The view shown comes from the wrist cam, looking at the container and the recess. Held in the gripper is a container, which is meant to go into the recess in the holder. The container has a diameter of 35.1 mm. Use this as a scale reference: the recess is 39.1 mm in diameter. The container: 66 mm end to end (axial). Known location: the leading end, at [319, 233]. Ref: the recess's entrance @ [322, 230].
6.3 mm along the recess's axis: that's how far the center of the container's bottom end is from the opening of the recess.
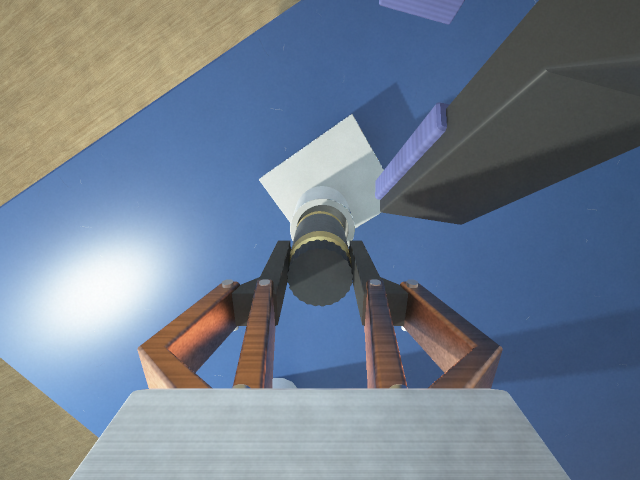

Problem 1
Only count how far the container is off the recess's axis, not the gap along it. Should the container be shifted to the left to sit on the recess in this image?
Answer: No
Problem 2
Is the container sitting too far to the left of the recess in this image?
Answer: Yes
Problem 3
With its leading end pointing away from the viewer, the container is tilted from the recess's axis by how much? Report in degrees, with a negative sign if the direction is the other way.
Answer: 0
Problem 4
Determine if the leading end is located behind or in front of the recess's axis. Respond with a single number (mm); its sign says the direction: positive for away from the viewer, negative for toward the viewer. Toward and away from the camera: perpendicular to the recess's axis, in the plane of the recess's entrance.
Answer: 0
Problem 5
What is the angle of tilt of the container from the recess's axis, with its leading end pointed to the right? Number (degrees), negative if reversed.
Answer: 0
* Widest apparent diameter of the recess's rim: 52 px
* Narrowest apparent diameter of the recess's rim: 49 px
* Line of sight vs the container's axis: 20 deg
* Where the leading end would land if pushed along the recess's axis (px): [319, 230]
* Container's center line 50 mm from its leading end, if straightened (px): [319, 264]
